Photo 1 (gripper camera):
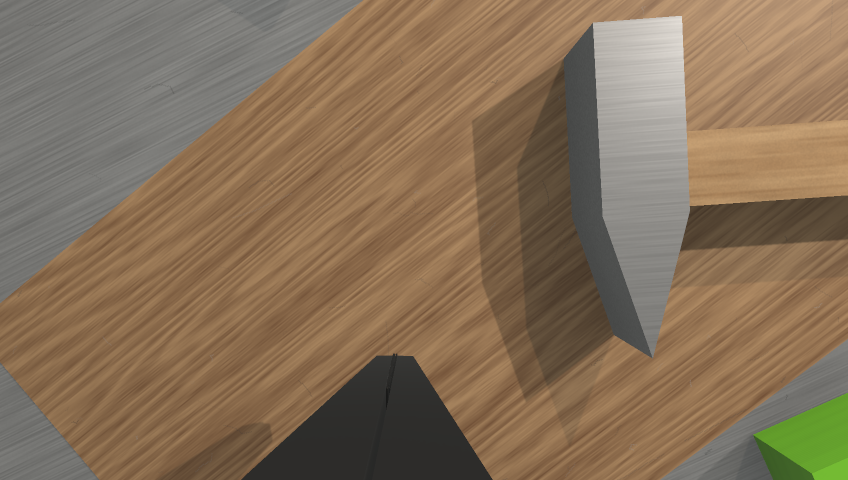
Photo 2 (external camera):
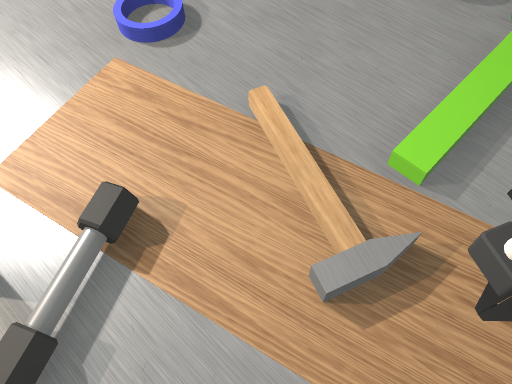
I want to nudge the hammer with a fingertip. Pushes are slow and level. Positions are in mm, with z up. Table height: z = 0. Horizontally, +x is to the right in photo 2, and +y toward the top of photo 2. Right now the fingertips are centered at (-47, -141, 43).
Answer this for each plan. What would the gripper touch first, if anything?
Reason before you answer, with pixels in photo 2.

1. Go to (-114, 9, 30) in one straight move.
Path of the gripper's tip: (480, 313) to (369, 171)
Height above the table: 43 mm to 30 mm
Nothing is in the way.
Answer: Nothing
